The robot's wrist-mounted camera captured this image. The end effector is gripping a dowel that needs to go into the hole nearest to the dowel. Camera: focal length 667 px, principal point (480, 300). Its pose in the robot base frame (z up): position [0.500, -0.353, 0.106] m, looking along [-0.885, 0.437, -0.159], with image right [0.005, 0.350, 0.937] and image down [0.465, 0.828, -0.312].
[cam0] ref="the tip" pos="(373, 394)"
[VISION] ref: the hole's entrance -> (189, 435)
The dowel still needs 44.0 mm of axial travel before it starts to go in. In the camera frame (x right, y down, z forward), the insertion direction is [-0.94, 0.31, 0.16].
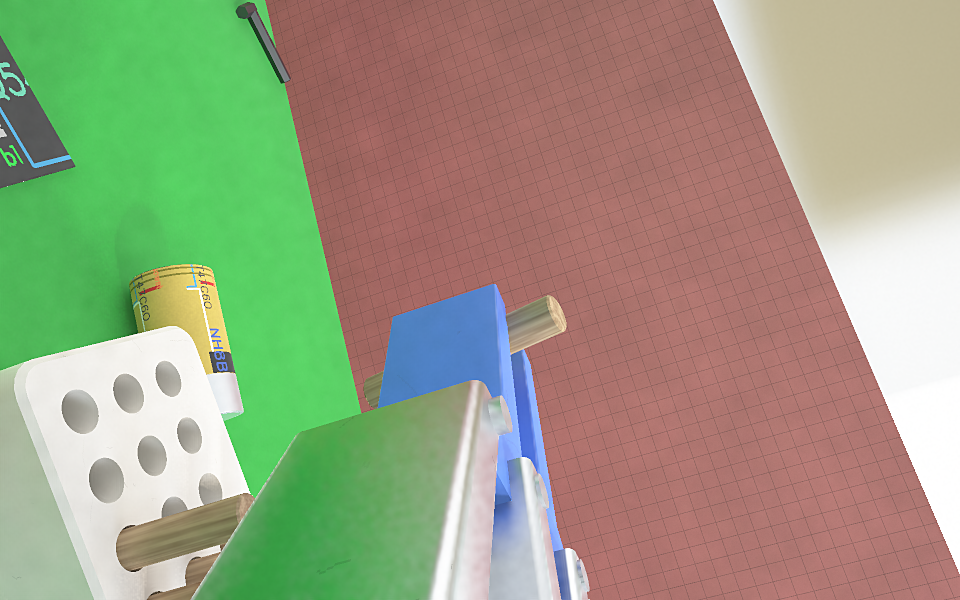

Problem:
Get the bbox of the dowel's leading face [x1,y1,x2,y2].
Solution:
[363, 379, 383, 409]

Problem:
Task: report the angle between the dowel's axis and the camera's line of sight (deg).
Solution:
57 degrees

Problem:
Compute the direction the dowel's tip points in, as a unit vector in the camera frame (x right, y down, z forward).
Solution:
[-0.84, 0.40, 0.36]

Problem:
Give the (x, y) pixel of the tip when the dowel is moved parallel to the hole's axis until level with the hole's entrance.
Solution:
(193, 451)

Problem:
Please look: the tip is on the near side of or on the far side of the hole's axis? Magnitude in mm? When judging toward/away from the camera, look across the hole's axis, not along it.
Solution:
near side, 0.2 mm

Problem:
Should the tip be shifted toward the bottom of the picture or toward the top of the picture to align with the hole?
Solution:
up

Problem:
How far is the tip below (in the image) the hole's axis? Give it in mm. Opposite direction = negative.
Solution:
3.8

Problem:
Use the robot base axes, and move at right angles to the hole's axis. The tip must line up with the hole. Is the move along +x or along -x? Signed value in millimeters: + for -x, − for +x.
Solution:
2.1

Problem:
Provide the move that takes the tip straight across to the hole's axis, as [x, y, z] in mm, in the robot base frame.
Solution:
[-2.1, -3.1, 0.0]

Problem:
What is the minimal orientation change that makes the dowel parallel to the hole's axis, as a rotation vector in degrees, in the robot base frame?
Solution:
[-11, -8, 0]

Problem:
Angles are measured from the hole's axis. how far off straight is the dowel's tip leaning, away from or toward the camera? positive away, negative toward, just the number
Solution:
+13°

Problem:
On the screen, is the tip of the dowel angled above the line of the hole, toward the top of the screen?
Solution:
No

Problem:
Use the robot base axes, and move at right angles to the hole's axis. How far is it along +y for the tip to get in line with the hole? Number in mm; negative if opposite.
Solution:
-3.1

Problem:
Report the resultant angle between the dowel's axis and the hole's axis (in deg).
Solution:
14 degrees
